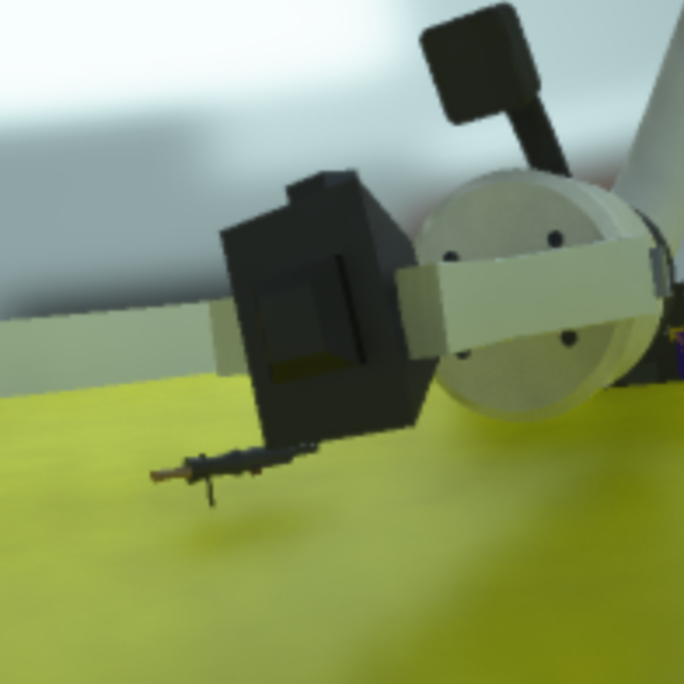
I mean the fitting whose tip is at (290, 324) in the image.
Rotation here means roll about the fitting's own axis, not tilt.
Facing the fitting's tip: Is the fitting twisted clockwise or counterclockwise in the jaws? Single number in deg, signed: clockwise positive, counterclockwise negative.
-6.4
